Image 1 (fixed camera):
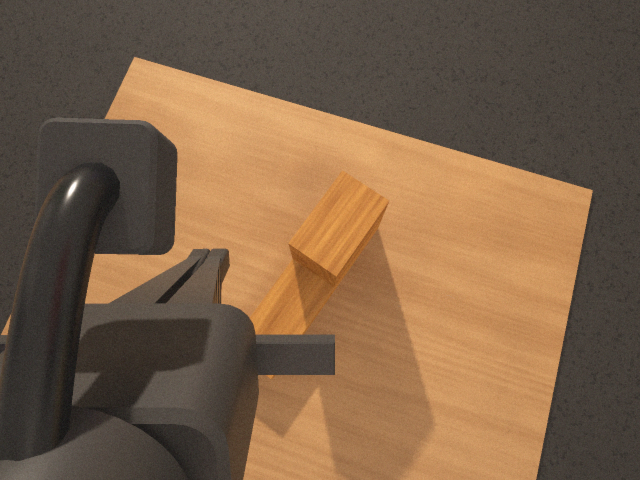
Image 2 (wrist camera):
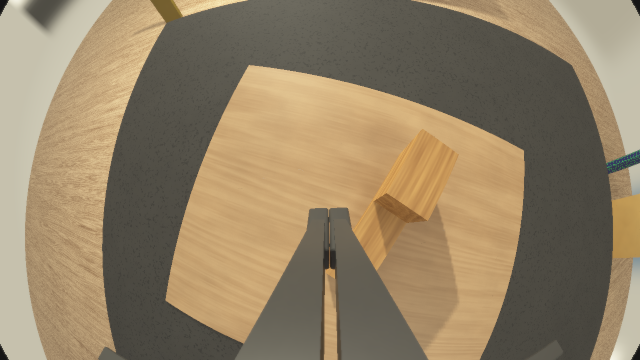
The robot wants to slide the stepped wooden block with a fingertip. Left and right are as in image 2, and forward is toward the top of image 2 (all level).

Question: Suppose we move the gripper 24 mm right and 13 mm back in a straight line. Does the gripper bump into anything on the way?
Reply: No
